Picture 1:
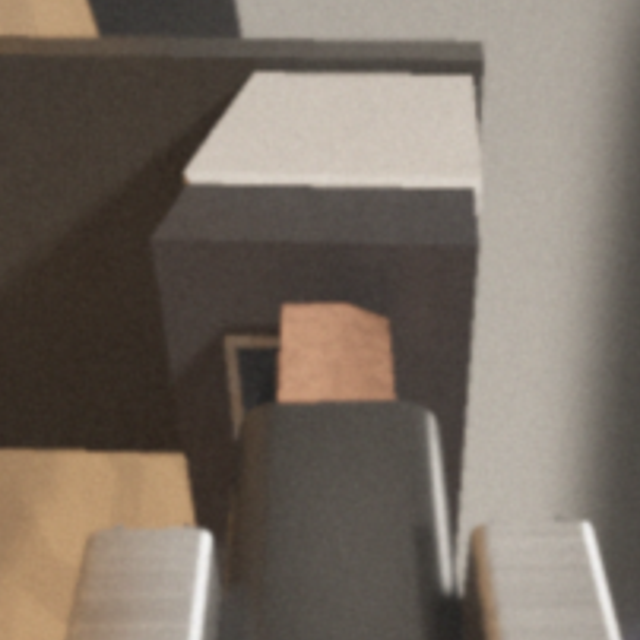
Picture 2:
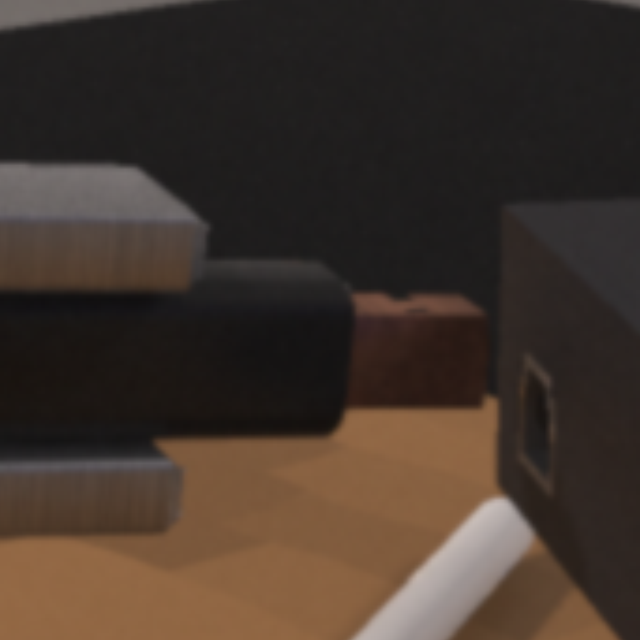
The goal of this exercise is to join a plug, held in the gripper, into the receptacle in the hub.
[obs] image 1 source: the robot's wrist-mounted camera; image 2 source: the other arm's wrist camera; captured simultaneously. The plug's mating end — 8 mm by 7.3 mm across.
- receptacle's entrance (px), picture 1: (287, 396)
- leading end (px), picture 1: (336, 352)
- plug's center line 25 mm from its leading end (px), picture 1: (342, 610)
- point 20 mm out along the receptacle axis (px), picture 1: (248, 540)
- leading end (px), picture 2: (470, 349)
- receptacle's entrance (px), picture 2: (536, 421)
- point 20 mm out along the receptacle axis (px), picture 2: (284, 435)
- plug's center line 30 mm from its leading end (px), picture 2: (105, 350)
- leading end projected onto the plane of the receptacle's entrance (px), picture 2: (519, 346)
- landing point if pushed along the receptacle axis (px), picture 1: (341, 329)
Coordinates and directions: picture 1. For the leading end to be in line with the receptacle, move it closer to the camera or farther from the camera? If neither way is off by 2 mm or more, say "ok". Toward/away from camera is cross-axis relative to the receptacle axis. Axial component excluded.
farther
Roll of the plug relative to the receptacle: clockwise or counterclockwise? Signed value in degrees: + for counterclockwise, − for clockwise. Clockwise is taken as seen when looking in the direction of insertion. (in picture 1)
-1
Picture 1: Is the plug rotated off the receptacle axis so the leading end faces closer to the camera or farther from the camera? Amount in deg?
closer, 8°
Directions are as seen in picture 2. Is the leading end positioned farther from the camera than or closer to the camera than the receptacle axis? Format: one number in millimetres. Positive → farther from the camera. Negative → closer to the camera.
4.0
